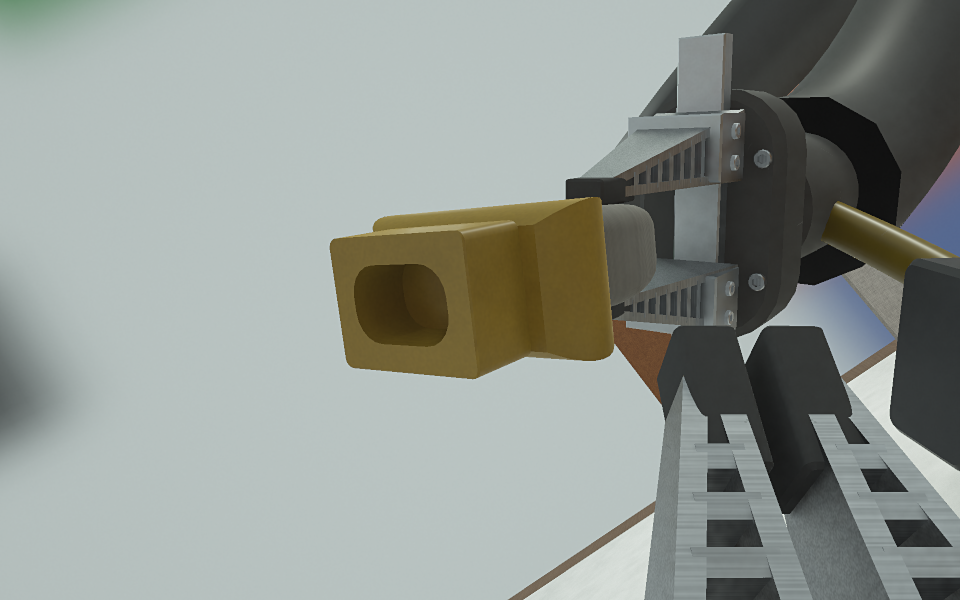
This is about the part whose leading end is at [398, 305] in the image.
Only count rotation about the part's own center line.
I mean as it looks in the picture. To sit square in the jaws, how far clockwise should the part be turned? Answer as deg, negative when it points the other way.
6
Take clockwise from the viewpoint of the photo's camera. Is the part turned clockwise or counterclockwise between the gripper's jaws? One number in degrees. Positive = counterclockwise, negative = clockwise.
6
